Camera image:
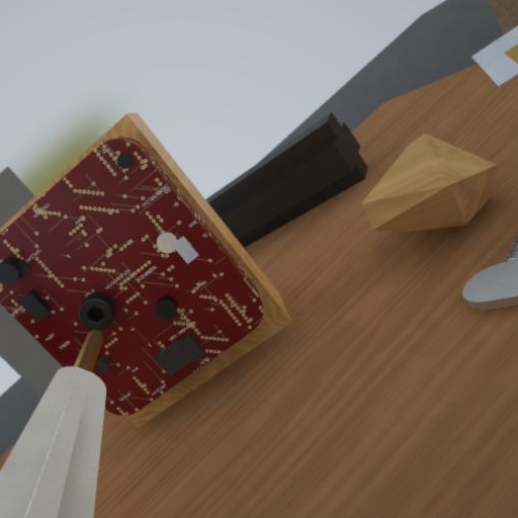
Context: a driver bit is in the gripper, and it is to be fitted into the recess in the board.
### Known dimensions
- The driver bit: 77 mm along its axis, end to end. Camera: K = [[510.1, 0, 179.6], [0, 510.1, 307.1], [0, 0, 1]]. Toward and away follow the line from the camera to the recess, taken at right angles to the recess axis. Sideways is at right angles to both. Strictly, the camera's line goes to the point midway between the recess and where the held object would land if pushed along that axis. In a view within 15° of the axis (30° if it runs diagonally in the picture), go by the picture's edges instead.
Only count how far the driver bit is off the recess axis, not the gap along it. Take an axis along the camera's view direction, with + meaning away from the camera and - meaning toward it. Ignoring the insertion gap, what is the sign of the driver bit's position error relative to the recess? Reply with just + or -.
+
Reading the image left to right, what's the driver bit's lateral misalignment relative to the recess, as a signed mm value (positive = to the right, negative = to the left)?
+2.9 mm
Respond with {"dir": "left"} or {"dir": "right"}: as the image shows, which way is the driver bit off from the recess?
{"dir": "right"}
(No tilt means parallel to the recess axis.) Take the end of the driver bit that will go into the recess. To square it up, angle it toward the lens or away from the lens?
Toward the lens
